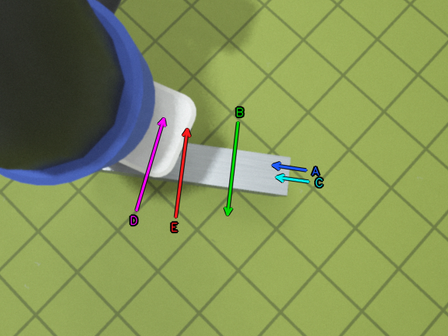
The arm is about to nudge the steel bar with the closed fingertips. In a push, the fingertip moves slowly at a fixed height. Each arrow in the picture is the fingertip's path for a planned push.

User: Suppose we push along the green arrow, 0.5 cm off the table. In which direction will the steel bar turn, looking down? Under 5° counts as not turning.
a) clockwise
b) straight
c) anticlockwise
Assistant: a
